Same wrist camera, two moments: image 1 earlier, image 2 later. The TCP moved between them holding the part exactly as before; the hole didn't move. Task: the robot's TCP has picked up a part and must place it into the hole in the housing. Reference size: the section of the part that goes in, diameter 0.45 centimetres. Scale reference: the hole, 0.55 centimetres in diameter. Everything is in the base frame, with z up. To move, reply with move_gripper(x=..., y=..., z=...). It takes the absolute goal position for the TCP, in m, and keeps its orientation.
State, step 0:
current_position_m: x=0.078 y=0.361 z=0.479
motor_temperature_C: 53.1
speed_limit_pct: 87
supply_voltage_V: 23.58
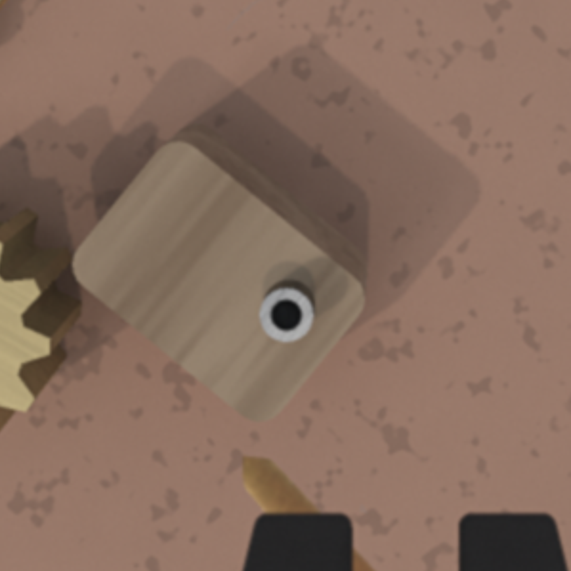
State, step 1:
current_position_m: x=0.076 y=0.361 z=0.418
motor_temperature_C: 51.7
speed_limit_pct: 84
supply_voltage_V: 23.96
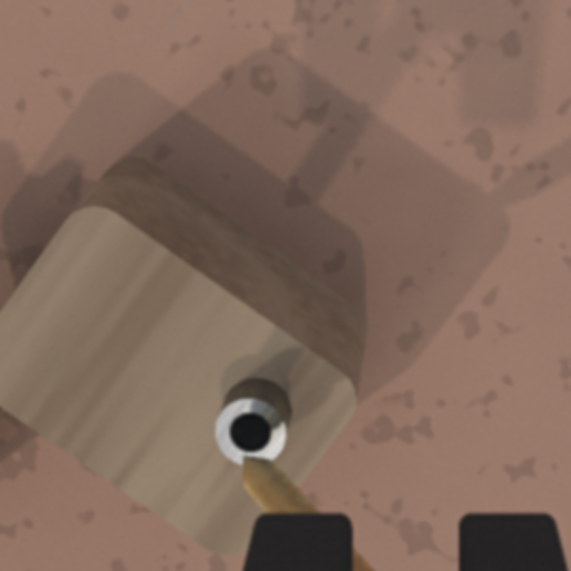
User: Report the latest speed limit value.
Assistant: 84%
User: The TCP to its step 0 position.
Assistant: move_gripper(x=0.078, y=0.361, z=0.479)
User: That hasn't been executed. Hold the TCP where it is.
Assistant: move_gripper(x=0.076, y=0.361, z=0.418)
